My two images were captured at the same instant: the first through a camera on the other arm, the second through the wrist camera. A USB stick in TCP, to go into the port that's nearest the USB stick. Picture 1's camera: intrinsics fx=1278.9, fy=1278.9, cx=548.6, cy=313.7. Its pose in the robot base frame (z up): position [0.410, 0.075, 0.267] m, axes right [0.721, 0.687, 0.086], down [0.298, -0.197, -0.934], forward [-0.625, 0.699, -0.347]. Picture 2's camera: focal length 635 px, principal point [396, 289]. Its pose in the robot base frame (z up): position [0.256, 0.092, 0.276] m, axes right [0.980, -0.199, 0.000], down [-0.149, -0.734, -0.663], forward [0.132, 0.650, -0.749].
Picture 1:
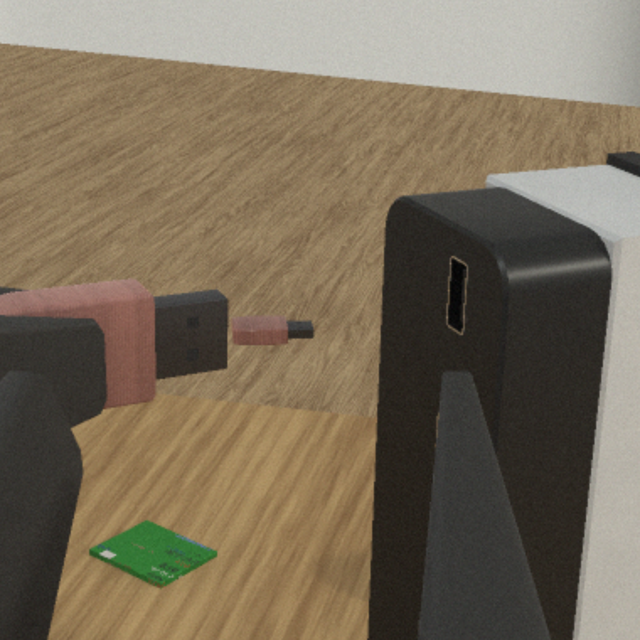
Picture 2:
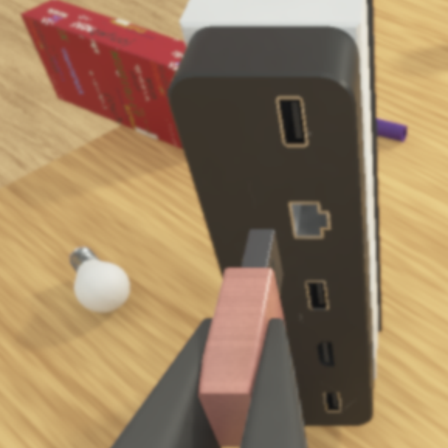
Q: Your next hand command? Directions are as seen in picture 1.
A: It's lined up and straight, so slide it straight in.
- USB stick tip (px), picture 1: [222, 328]
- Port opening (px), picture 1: [457, 295]
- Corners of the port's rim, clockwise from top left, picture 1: [451, 256], [467, 265], [462, 334], [447, 324]
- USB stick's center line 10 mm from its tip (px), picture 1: [159, 337]
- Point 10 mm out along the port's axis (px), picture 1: [407, 302]
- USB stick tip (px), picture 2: [267, 252]
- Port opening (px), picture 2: [292, 122]
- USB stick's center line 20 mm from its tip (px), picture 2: [250, 336]
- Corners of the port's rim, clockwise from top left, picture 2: [277, 98], [300, 98], [306, 145], [285, 145]
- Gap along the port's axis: 42.8 mm
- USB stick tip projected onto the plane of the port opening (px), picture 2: [292, 121]
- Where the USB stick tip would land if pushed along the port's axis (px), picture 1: [456, 294]
